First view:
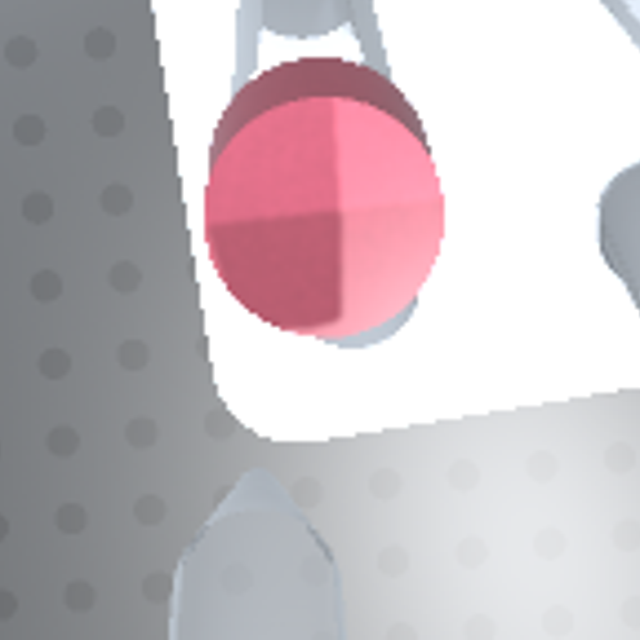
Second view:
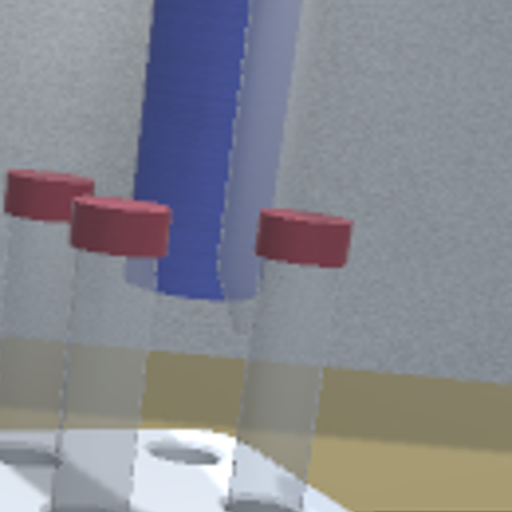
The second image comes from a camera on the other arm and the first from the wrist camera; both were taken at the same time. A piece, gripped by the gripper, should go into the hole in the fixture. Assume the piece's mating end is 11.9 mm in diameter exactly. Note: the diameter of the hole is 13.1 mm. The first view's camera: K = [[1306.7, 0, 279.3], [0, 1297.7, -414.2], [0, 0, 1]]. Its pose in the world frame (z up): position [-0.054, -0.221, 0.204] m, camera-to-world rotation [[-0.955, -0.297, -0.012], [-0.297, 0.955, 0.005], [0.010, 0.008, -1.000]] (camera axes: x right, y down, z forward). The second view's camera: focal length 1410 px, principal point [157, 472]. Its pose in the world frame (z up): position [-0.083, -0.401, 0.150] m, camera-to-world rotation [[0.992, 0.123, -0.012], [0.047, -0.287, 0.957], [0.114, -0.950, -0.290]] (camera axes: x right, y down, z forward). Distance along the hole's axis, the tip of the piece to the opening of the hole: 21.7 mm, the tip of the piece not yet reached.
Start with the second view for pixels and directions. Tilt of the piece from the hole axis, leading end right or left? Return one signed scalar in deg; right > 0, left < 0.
0
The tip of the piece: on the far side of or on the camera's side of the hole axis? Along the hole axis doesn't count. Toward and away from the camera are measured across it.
far side
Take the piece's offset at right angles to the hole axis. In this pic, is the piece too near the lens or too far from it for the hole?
Too far
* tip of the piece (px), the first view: [258, 486]
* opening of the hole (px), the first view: [353, 286]
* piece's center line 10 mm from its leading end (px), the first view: [257, 586]
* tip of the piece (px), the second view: [241, 331]
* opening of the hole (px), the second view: [185, 451]
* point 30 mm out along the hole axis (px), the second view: [206, 286]
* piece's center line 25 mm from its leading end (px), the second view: [260, 190]
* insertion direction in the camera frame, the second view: [-0.11, 0.95, 0.29]
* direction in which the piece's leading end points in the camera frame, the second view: [-0.11, 0.95, 0.29]
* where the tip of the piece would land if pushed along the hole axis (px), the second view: [226, 447]
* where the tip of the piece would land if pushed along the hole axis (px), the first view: [259, 326]
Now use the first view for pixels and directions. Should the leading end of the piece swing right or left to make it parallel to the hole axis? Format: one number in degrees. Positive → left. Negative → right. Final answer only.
0
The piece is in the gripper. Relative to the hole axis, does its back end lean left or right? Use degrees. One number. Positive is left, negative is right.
0
